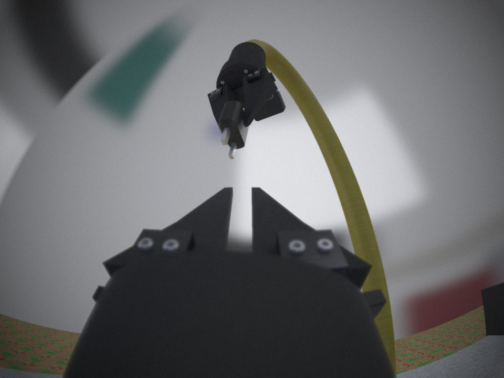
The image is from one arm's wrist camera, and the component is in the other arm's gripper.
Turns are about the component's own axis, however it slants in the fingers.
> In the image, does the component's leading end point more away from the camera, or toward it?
Toward

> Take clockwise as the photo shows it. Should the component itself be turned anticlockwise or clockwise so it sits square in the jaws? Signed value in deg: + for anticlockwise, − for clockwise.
15
